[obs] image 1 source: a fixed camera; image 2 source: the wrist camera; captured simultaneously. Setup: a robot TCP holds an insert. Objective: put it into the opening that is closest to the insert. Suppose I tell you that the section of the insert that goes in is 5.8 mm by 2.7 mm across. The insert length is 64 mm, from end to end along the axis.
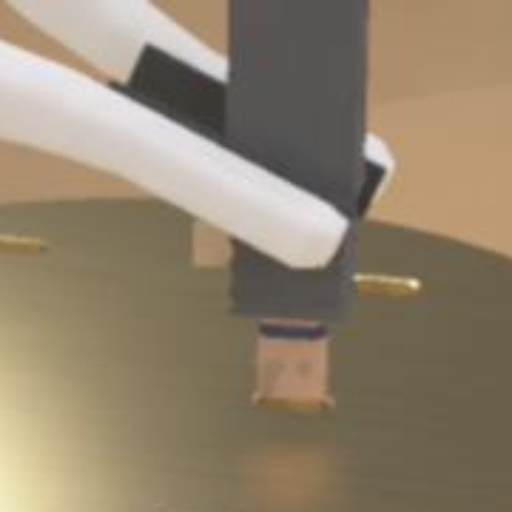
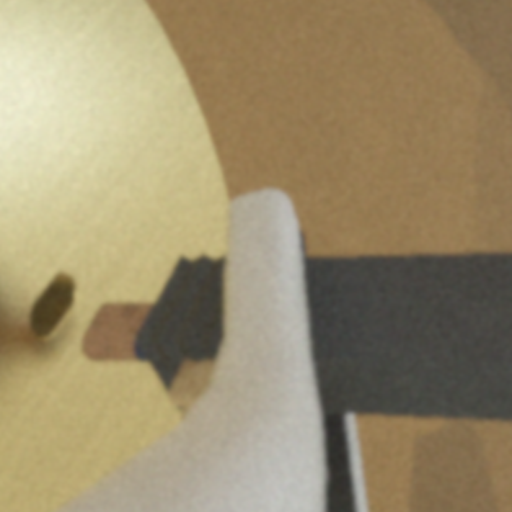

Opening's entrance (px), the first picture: [293, 401]
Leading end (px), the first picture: [292, 393]
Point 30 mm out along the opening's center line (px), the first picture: [298, 61]
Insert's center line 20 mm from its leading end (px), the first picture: [295, 165]
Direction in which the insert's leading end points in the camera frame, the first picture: [0.03, 0.91, 0.41]
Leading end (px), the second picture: [97, 331]
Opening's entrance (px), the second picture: [54, 305]
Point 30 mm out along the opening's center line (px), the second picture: [391, 307]
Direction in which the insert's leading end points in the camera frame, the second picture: [-0.91, 0.01, 0.42]
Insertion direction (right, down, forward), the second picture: [-0.91, 0.01, 0.41]
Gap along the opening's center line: 2.2 mm
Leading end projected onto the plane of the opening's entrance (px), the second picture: [76, 330]
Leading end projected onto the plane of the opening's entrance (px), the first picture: [291, 417]

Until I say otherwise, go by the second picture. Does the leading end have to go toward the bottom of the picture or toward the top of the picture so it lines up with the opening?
Up

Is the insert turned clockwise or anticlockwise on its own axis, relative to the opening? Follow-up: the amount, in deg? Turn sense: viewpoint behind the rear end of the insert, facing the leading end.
6.9 degrees anticlockwise

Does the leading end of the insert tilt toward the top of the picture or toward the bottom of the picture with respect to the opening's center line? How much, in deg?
0.4 degrees down

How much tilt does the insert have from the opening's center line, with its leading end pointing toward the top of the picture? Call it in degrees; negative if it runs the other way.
-0.4

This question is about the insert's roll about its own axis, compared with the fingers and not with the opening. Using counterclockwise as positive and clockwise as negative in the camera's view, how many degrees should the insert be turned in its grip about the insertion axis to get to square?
-7.0°

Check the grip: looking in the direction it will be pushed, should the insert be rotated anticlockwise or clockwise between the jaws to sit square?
It should be rotated clockwise between the jaws.

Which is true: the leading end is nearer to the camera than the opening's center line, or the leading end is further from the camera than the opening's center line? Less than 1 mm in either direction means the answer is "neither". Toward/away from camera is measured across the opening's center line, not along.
Further

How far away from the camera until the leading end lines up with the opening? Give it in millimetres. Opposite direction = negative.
-3.0

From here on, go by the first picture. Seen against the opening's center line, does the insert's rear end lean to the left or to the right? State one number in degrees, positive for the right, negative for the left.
0.0
